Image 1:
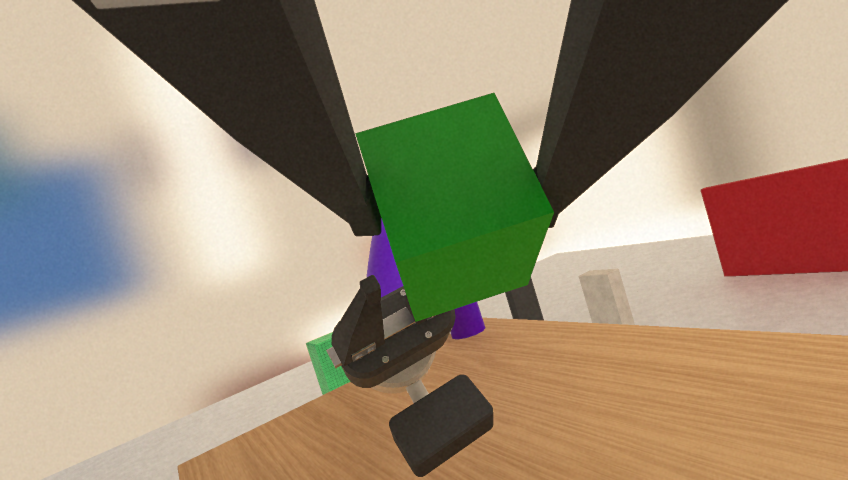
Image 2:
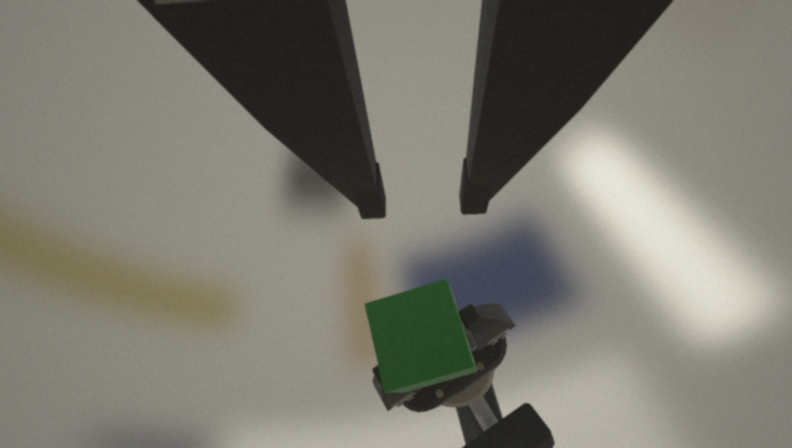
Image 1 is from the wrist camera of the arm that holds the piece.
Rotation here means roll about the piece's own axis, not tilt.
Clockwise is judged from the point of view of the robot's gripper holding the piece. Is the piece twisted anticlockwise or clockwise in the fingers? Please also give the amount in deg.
16.7° anticlockwise
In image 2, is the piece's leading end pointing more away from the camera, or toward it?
toward
